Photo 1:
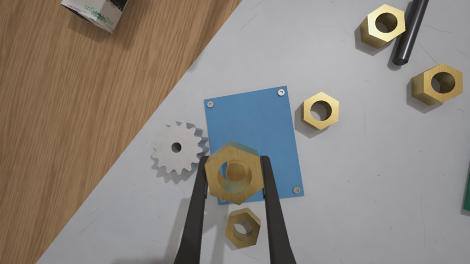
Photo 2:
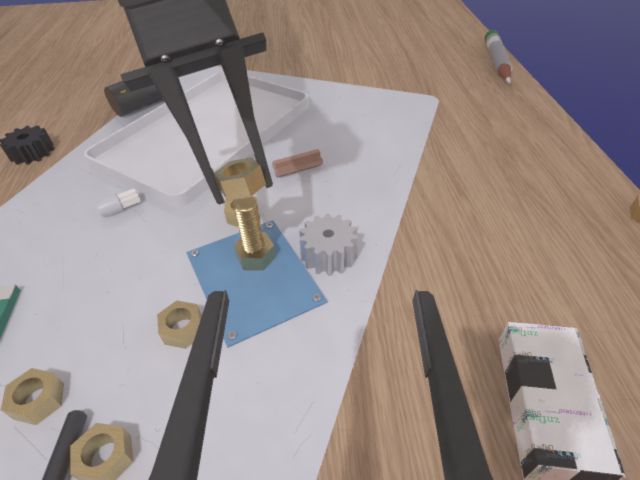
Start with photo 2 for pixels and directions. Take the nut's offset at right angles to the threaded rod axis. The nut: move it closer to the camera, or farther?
Farther
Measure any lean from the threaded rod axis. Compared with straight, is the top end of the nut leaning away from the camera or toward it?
Away
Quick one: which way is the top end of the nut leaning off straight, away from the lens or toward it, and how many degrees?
Away from the lens, 11.2°
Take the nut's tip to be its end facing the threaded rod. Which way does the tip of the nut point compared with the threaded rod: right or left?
Right
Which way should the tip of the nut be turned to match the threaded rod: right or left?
Left
